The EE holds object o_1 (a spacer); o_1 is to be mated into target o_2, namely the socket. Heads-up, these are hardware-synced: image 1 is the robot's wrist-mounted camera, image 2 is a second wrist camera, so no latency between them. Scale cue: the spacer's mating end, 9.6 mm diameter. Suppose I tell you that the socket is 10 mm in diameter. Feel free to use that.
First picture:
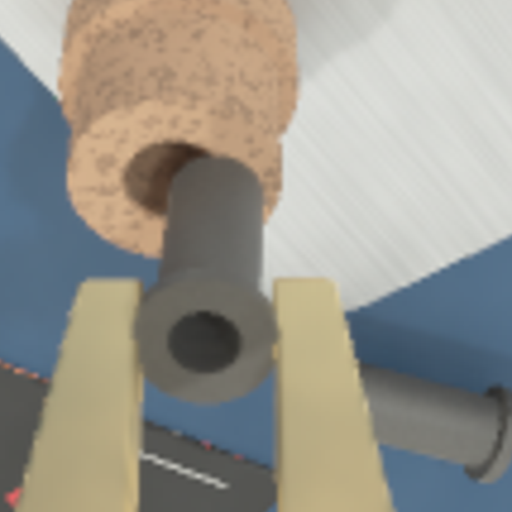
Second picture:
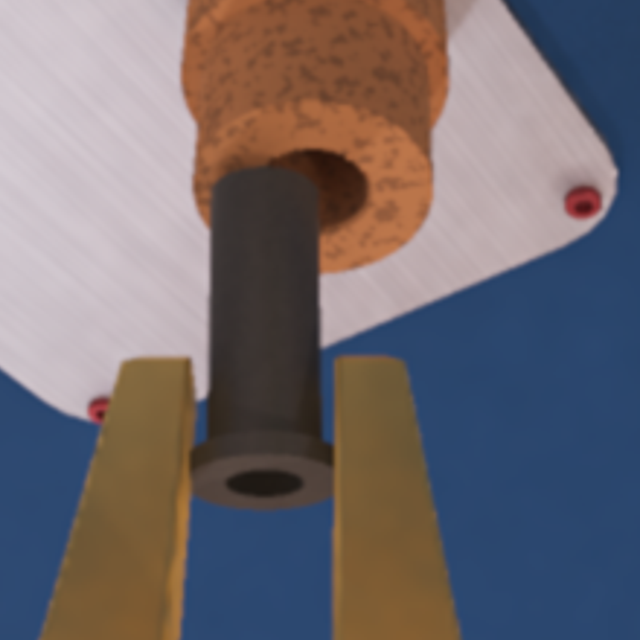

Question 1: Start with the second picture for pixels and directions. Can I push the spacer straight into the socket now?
Not yet. Tilt the spacer's tail end 2 deg left and 14 deg towards the camera, pivoting on its tip. Move the spacer 4.3 mm right and 0.8 mm away from the camera. Then push it straight in.
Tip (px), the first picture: (216, 197)
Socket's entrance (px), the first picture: (174, 181)
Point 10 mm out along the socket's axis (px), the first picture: (171, 250)
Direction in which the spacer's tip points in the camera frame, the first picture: [-0.02, -0.30, 0.95]
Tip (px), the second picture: (264, 195)
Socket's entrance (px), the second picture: (313, 192)
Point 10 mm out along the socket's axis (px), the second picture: (311, 275)
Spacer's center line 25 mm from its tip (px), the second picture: (264, 459)
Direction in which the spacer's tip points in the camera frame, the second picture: [-0.02, -0.92, 0.39]
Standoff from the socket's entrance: 1.3 mm
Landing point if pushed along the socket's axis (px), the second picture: (265, 184)
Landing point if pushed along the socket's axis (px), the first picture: (216, 188)
